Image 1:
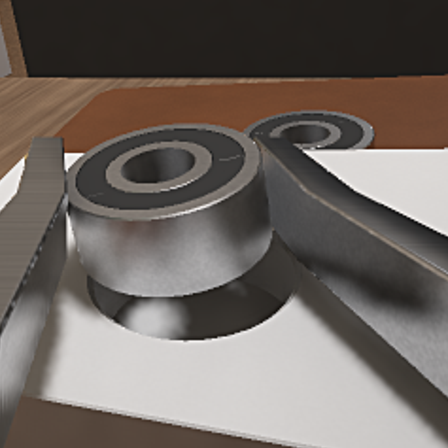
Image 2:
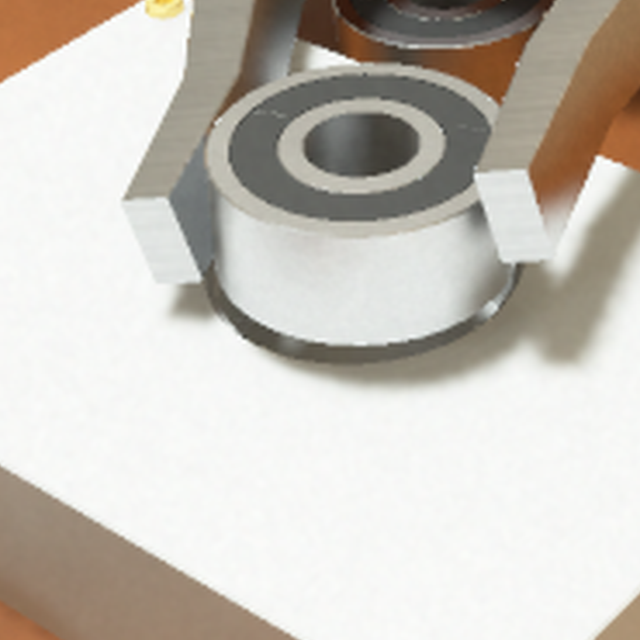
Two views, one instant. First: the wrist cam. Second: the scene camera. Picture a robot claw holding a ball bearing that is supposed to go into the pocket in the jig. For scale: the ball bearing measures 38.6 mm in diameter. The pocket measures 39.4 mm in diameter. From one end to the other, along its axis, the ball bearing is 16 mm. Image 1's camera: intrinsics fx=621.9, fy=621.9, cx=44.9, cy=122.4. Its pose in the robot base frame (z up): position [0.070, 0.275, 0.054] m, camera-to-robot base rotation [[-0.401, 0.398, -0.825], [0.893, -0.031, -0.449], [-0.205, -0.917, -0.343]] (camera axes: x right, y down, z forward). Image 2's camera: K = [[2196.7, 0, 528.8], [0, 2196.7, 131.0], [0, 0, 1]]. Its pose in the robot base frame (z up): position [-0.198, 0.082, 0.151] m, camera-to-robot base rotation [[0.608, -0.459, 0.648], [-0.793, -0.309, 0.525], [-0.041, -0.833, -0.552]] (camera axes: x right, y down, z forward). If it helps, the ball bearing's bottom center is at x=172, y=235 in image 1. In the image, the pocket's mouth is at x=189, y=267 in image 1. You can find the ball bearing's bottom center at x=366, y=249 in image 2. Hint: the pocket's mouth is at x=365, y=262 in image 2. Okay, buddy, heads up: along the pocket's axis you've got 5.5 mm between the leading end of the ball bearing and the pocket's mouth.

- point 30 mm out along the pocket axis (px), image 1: x=168, y=130
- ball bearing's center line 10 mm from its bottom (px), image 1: x=163, y=192
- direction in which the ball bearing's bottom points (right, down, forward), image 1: [0.24, 0.91, 0.35]
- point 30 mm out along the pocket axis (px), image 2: x=345, y=67
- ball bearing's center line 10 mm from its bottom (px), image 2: x=363, y=185
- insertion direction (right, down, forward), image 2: [0.04, 0.83, 0.55]
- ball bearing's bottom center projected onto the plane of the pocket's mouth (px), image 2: x=370, y=283
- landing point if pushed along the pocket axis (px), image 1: x=175, y=257
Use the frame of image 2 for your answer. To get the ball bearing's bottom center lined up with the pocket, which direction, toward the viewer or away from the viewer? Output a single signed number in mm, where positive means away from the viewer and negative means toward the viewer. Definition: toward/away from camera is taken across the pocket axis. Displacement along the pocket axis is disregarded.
4.6
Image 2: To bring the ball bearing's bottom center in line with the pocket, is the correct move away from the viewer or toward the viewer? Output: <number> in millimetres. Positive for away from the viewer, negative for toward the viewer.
4.6
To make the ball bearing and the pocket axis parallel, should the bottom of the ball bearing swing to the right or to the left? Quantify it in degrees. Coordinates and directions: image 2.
right, 2°
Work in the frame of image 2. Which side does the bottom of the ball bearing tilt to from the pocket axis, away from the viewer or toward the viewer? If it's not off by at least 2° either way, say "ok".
ok
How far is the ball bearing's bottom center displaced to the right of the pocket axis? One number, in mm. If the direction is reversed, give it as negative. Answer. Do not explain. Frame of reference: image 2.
0.4
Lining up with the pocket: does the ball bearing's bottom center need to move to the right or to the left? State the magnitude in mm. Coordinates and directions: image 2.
left, 0.4 mm
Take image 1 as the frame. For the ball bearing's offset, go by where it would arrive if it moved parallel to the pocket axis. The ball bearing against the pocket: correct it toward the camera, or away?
toward the camera
